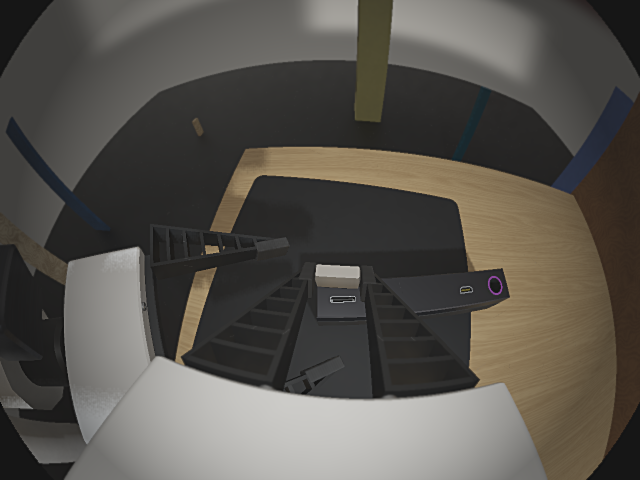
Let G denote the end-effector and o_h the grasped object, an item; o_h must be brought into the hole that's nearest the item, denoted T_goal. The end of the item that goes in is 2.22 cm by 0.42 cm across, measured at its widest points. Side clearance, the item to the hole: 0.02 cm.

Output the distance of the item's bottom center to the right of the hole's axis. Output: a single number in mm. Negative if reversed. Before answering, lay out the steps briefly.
Bottom at (337, 285), hole at (342, 299)
Gap along the axis ≈ 39.6 mm
Pushed straight in, it lands at (336, 298)
Its miss has a component of 6.2 px to the left
Scale that way ≈ 1.11 px/mm
Offset = 6.2 / 1.11 = 5.6 mm
Answer: -5.6

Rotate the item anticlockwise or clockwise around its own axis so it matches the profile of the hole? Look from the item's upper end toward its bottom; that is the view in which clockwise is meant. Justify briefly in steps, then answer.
Across its bottom, its midline runs from (322, 284) to (352, 286)
Matched to the hole, that would run from (322, 285) to (352, 284)
So it's rolled about 5° clockwise
Answer: Anticlockwise

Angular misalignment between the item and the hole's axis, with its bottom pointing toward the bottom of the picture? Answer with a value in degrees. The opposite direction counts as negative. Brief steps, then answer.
Bottom at (337, 285)
30 mm back along its center line: (337, 271)
If it were straight, that would be at (339, 270)
The difference has a component of 0.9 px toward the bottom of the picture
At about 1.51 px/mm, that's 0.9 / 1.51 = 0.6 mm
Its upper end leans asin(0.6 / 30) = 1° that way, so its bottom points toward the top of the picture
Answer: -1

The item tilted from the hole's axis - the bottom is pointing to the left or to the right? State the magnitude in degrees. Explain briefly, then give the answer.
Bottom at (337, 285)
30 mm back along its center line: (337, 271)
If it were straight, that would be at (339, 270)
The difference has a component of 1.6 px to the left
At about 1.62 px/mm, that's 1.6 / 1.62 = 1.0 mm
Its upper end leans asin(1.0 / 30) = 2° that way, so its bottom points to the right
Answer: Right, 2°

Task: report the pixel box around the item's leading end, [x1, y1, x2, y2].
[322, 282, 352, 288]

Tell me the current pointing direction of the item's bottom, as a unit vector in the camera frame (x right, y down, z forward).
[0.08, 0.47, 0.88]

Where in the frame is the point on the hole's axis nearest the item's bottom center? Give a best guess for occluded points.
(345, 286)
